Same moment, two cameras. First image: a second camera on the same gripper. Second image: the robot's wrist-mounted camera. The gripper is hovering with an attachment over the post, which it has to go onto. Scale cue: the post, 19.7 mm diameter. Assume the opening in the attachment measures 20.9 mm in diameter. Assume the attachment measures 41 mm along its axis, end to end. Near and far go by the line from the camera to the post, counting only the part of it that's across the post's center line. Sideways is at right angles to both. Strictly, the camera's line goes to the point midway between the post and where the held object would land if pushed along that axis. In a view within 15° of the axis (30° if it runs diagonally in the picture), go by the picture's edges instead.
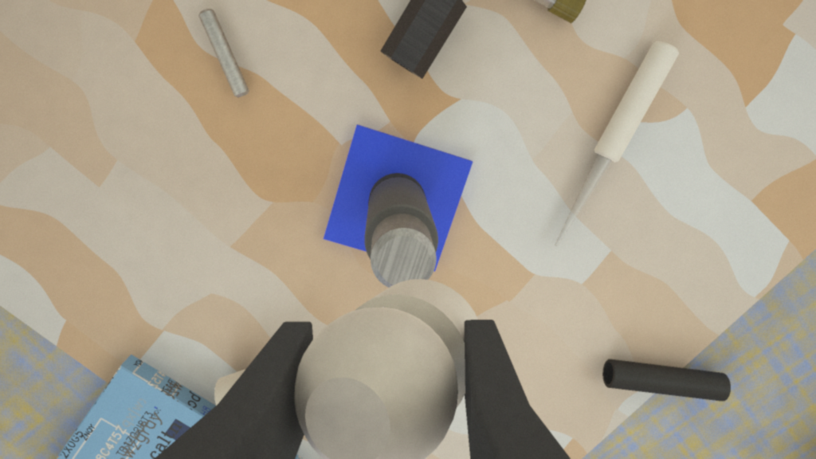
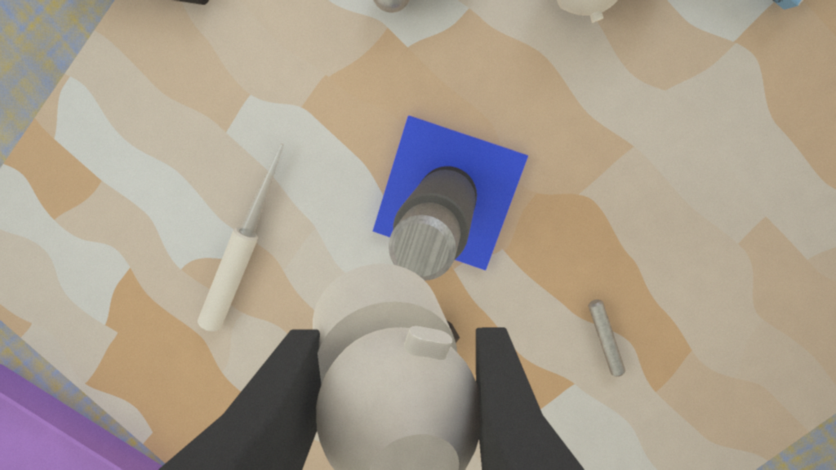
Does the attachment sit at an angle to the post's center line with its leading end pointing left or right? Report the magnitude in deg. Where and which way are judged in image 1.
17° right
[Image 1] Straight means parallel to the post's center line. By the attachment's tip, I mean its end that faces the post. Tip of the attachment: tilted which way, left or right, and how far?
17° to the right
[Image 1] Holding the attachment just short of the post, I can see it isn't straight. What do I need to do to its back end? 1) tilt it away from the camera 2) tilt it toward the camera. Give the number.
1
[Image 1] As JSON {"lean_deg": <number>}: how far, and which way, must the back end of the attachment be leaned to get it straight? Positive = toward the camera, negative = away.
{"lean_deg": -11}
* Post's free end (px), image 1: [403, 261]
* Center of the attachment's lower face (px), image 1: [422, 339]
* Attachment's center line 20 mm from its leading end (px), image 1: [392, 371]
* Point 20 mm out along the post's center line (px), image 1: [406, 285]
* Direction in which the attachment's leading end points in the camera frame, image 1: [0.28, -0.10, 0.95]
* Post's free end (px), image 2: [421, 250]
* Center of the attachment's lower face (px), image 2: [376, 320]
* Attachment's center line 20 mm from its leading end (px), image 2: [391, 380]
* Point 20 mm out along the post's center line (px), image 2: [411, 271]
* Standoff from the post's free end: 53 mm
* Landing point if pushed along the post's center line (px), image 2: [413, 250]
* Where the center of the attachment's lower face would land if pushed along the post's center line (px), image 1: [410, 261]
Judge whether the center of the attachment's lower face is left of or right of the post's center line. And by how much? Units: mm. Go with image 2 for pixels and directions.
2 mm left
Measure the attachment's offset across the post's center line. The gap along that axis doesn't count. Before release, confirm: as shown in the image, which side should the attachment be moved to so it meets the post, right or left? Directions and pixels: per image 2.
Right
